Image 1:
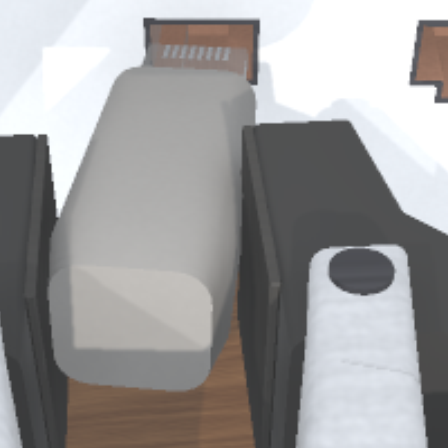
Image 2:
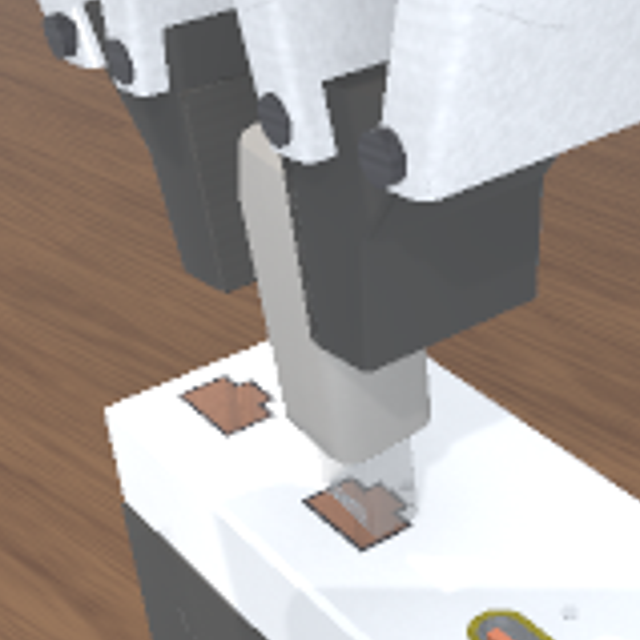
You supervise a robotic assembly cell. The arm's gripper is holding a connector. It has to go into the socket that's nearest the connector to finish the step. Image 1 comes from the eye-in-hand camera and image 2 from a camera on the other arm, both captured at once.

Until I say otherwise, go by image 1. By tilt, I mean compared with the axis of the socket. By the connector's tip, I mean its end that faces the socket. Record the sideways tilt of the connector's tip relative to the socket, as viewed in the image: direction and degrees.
Right, 3°

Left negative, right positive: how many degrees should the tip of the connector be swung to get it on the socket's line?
-3°

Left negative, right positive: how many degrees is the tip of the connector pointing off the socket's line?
3°

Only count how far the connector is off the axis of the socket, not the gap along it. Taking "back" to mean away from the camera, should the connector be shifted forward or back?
forward

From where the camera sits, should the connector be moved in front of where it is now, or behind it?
in front

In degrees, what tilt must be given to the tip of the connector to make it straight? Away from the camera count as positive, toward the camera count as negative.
-6°
